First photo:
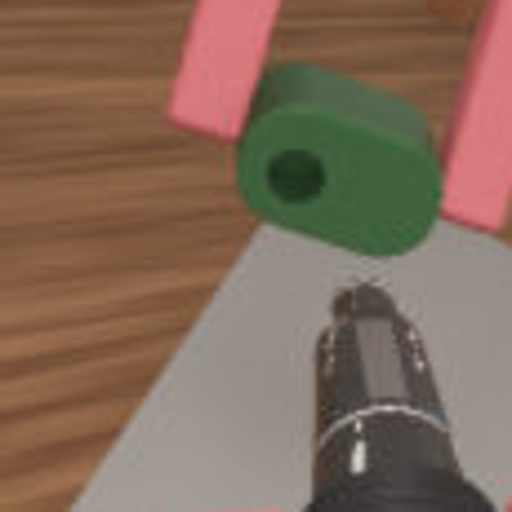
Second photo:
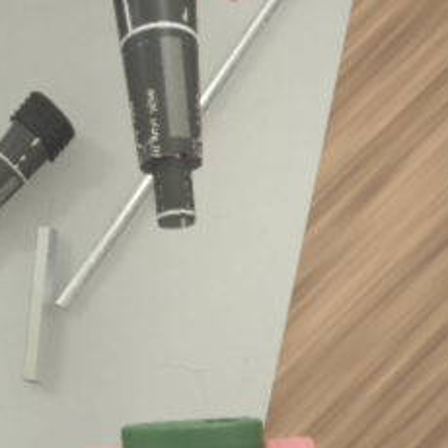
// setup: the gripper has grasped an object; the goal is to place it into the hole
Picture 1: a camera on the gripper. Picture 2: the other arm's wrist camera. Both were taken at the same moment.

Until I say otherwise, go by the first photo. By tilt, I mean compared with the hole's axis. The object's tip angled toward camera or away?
toward
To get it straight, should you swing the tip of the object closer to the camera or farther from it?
farther
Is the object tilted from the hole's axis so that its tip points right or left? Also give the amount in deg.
left, 1°
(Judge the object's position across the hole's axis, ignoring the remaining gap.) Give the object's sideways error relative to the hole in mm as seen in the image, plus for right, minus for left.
+8.0 mm
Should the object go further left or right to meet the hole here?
left
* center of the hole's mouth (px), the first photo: [296, 176]
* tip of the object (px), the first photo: [362, 305]
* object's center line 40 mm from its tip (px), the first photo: [389, 494]
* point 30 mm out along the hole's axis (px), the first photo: [298, 265]
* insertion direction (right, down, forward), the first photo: [-0.06, -0.61, 0.79]
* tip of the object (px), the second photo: [177, 224]
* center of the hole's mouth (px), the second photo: [221, 420]
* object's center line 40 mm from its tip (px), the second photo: [157, 23]
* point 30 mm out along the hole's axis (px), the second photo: [214, 283]
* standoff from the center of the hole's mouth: 42.3 mm
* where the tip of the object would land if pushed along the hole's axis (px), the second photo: [188, 423]
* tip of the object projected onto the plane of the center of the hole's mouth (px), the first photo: [349, 174]
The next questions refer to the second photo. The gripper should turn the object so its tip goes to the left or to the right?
So the tip goes to the left.
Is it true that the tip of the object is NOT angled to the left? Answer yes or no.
yes
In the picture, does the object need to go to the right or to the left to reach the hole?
It needs to go to the right.
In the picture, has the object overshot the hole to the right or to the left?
It has overshot to the left.
